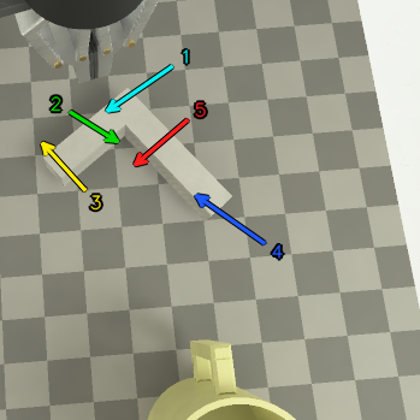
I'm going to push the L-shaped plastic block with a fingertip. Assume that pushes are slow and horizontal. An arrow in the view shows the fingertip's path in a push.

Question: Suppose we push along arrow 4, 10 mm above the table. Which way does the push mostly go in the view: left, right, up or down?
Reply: left

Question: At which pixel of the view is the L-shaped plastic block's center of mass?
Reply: [137, 151]

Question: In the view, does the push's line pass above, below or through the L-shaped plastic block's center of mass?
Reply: Through it

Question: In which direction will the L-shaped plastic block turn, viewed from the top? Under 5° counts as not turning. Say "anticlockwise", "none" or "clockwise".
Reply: none
